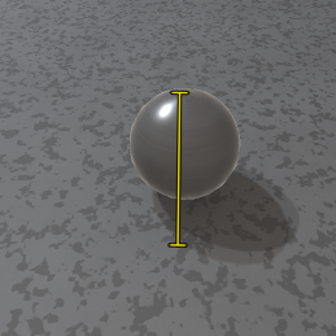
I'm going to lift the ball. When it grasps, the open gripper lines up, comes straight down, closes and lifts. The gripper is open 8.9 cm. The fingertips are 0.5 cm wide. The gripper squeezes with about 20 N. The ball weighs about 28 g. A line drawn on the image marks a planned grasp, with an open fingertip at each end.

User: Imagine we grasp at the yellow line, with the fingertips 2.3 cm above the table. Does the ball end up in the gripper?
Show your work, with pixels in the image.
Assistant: Open fingertips: (177, 245) and (179, 92)
Way in: clear.
The fingers overlap it by 2.2 cm from their tips.
Width at the pads: 4.4 cm
Once gripped, the pads press on it about 5° from head-on.
Weight: about 28 g
Center of mass: (184, 143), 0.3 cm horizontally from the middle of where it's gripped
The pads can hold that.
Answer: Yes.
